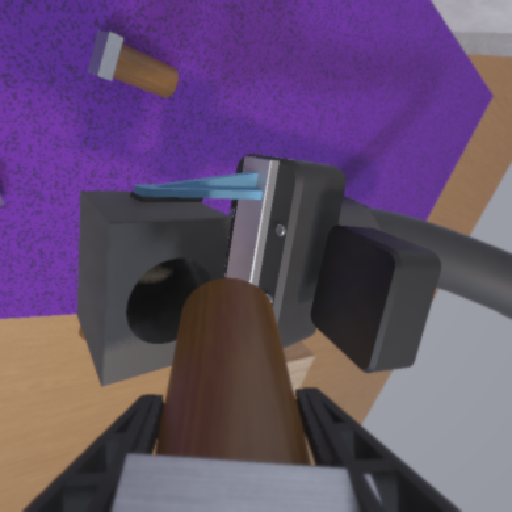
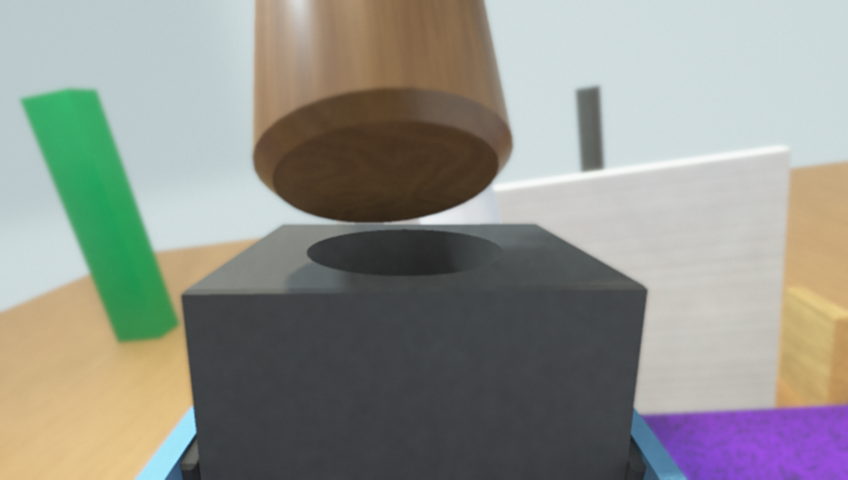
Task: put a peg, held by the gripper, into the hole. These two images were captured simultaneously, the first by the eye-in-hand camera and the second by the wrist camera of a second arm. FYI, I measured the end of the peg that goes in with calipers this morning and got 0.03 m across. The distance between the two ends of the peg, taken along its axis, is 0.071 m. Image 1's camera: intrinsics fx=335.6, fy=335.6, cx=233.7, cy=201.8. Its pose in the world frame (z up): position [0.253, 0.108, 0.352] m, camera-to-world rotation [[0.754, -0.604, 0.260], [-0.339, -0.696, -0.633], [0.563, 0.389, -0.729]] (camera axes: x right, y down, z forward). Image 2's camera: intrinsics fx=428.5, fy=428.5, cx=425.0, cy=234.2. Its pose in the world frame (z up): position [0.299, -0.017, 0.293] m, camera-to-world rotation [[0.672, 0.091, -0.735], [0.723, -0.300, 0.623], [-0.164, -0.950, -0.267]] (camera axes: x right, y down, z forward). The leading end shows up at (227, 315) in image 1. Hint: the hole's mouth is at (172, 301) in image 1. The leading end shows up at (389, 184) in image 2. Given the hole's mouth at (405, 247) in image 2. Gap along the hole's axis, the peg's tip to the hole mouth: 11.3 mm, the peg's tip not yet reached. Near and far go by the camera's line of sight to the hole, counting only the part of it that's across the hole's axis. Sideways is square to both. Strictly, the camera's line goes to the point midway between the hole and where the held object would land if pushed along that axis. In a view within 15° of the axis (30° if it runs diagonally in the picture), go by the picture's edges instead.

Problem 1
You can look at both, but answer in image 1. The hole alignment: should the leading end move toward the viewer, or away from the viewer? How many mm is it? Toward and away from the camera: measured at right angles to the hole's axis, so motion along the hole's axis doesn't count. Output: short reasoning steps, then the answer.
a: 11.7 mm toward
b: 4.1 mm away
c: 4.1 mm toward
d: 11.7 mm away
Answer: Image 1: leading end at (227, 315), hole at (172, 301)
Image 2: leading end at (389, 184), hole at (405, 247)
Let g be the gap along the axis, d the offset away from image 1's camera, and s the offset to the right in image 1
s ≈ 9.4 mm
In image 1 it looks 15.6 mm out along the axis: 0.6 g + 0.79 d - 0.05 s = 15.6
In image 2 it looks 7.5 mm out along the axis: 0.97 g - 0.16 d - 0.17 s = 7.5
Solving: g = 11.3 mm, d = 11.7 mm
Answer: a
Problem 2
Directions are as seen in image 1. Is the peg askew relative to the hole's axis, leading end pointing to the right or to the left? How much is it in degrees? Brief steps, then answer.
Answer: Leading end at (227, 315)
50 mm back along its center line: (232, 479)
If it were straight, that would be at (355, 434)
The difference has a component of 120.5 px to the left
At about 5.52 px/mm, that's 120.5 / 5.52 = 21.8 mm
Its back end leans asin(21.8 / 50) = 26° that way, so its leading end points to the right
Answer: right, 26°
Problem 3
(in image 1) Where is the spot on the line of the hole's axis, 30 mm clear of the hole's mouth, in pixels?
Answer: (218, 355)
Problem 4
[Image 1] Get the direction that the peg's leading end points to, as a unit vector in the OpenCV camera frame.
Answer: [-0.03, -0.28, 0.96]
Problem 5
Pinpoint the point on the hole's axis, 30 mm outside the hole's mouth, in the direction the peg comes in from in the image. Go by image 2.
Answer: (406, 44)
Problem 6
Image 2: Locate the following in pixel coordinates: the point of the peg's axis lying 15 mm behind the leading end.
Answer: (378, 79)
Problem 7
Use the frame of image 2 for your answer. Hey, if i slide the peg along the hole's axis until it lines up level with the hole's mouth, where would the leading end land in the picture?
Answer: (389, 275)
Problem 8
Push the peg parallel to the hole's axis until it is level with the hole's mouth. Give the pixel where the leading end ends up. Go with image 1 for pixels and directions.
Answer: (211, 299)
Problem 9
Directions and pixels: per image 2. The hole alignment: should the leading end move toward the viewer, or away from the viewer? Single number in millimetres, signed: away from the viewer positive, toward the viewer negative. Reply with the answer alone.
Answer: +14.9
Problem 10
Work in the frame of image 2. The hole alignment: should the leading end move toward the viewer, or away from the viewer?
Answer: away
